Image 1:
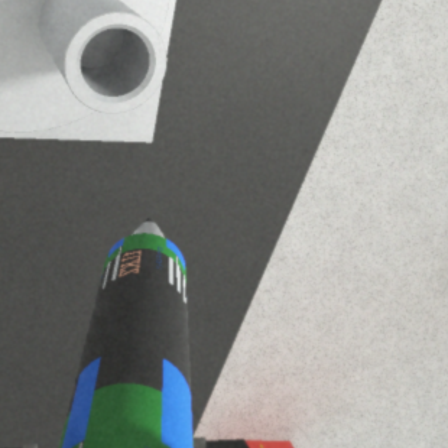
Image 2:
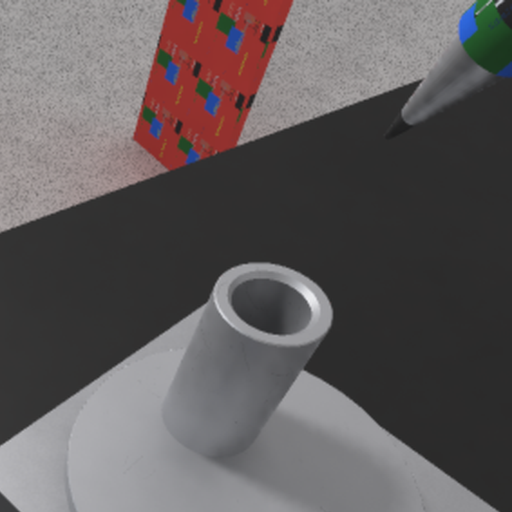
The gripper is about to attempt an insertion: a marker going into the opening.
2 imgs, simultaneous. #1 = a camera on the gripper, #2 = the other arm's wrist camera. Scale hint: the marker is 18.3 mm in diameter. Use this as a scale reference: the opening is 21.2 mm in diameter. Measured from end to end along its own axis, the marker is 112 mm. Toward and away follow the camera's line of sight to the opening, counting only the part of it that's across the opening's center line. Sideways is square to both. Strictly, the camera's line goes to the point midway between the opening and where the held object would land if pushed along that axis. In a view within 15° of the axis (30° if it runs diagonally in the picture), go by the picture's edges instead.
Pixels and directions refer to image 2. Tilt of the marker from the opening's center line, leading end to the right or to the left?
left
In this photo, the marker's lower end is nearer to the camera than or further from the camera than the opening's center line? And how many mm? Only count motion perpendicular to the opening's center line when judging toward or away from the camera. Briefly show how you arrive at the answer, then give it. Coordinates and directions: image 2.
Image 2: leading end at [387, 136], opening at [273, 302]
Image 1: leading end at [149, 220], opening at [116, 64]
Let g be the gap along the axis, d the offset away from image 2's camera, and s the offset to the right in image 2
s ≈ 4.3 mm
In image 2 it looks 46.9 mm out along the axis: 0.77 g + 0.64 d - 0.01 s = 46.9
In image 1 it looks -21.3 mm across the axis (right is positive): -0.51 d - 0.86 s = -21.3
Solving: g = 32.3 mm, d = 34.5 mm
Answer: 34.5 mm further
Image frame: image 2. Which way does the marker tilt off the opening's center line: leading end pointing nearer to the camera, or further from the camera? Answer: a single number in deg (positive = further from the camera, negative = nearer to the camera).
13
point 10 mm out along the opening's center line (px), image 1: [125, 74]
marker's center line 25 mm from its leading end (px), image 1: [146, 258]
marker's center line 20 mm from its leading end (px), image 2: [451, 80]
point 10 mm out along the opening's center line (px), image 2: [288, 274]
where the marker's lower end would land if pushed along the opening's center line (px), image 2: [329, 237]
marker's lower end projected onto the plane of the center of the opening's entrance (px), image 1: [120, 170]
